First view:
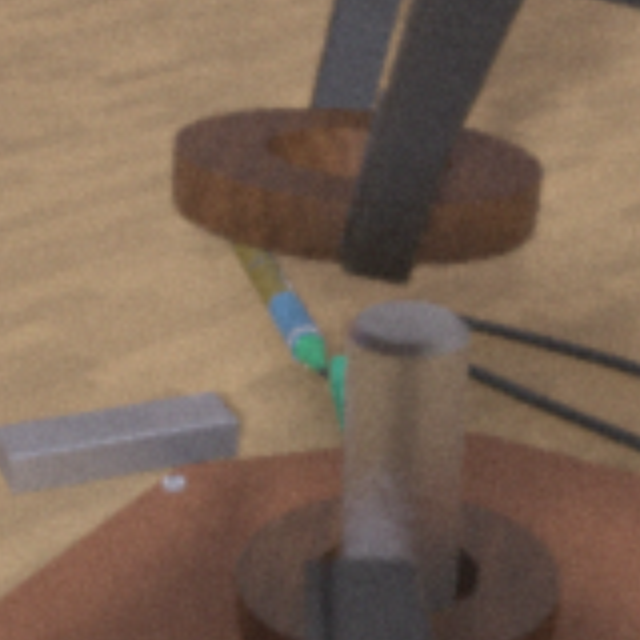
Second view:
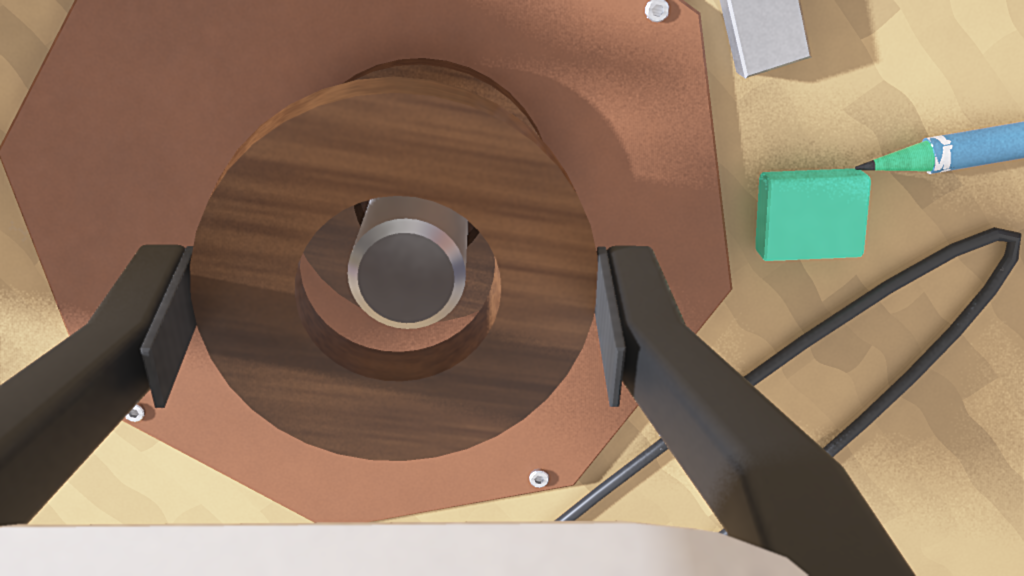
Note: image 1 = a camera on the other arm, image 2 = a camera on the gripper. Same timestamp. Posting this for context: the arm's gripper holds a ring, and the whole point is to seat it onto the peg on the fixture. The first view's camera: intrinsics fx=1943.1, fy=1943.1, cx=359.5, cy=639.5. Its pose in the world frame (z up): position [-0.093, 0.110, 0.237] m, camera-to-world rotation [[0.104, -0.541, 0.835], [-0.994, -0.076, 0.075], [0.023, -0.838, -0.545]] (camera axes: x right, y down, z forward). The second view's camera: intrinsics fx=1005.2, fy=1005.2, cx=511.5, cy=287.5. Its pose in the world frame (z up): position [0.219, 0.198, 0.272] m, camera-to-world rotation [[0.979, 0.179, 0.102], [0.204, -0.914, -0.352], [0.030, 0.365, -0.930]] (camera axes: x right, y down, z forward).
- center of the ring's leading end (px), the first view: (354, 210)
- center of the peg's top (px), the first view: (408, 321)
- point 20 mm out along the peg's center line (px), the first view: (412, 210)
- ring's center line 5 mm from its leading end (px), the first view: (357, 180)
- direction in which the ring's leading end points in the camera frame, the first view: [-0.08, 0.88, 0.47]
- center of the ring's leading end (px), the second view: (398, 266)
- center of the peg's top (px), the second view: (406, 278)
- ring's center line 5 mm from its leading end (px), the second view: (398, 279)
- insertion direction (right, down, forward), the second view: [-0.03, -0.37, 0.93]
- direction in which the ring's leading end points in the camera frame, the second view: [-0.11, -0.42, 0.90]
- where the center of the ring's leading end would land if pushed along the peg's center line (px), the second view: (407, 227)
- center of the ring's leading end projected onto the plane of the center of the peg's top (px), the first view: (352, 321)
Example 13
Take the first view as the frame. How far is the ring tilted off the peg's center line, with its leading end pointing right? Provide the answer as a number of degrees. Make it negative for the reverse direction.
-3
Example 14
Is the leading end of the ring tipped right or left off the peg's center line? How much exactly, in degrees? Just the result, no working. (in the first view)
left, 3°
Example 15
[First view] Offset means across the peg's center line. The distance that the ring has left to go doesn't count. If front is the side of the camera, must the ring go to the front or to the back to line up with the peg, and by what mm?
To the back, 0.7 mm.
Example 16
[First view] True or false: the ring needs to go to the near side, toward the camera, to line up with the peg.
False
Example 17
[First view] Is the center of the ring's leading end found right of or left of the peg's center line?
left
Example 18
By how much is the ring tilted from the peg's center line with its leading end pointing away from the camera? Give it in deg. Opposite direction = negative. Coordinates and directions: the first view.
-5
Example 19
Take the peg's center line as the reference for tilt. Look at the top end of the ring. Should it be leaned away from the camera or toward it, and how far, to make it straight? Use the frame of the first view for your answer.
Toward the camera, 5 degrees
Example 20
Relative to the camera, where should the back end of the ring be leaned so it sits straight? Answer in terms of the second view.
Toward the camera
